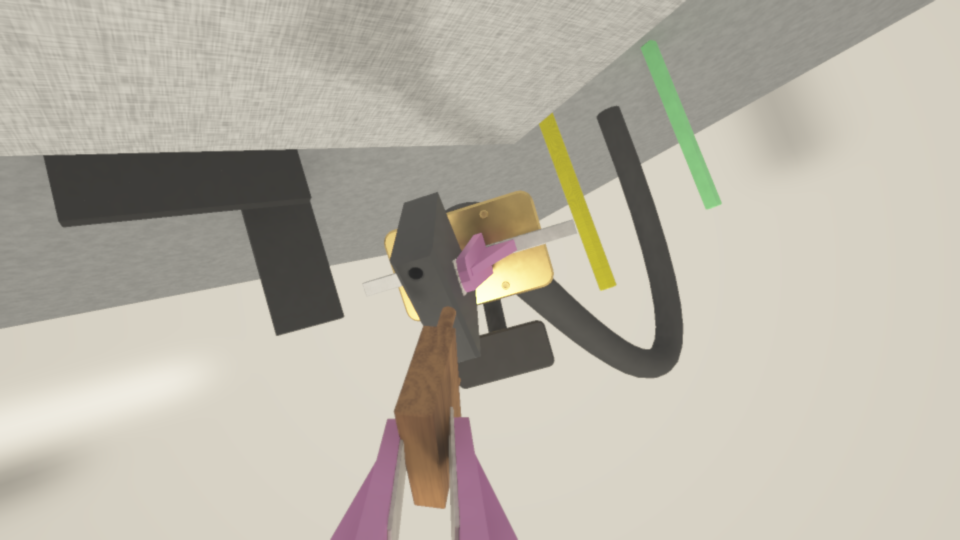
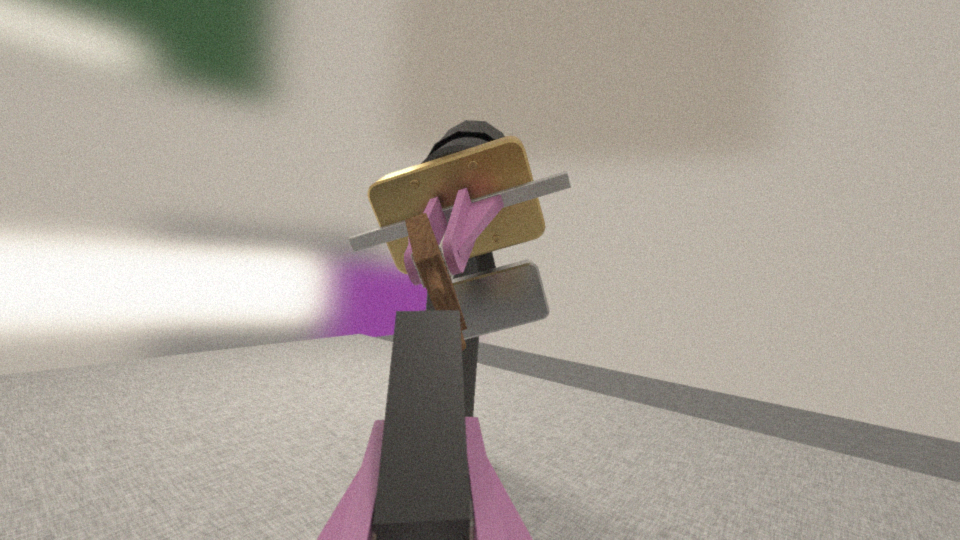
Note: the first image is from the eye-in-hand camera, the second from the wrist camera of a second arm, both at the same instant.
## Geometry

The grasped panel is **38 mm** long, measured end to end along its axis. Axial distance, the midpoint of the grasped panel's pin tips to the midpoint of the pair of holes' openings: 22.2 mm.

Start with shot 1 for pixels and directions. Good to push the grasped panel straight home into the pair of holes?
No. Tilt the grasped panel's tail end 10 deg to the right and 4 deg toward the viewer, pivoting on its leading end. Roll it 17 deg anticlockwise, as seen from its tail end. Shift the grasped panel 7.2 mm to the left and 2.5 mm away from the viewer. Then guide it straight in.
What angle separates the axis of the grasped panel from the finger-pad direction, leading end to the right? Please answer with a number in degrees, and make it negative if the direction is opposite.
+11
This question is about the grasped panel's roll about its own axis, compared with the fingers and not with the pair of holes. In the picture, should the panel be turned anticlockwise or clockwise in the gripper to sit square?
clockwise
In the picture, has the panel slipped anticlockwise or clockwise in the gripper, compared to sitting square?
anticlockwise
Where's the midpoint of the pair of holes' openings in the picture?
[431, 306]
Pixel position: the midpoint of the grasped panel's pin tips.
[452, 346]
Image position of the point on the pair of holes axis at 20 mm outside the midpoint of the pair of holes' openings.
[428, 346]
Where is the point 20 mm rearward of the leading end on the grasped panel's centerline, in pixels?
[438, 401]
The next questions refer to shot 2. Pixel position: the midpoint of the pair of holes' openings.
[425, 381]
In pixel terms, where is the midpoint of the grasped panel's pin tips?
[450, 323]
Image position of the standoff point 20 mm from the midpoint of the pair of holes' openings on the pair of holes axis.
[427, 329]
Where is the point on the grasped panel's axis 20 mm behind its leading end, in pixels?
[439, 283]
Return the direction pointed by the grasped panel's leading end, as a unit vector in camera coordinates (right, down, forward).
[0.26, 0.62, -0.74]
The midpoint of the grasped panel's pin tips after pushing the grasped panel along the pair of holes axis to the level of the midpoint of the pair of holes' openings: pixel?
[452, 379]
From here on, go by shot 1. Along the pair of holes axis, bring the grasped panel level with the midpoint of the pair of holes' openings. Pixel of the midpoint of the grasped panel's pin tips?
[452, 301]
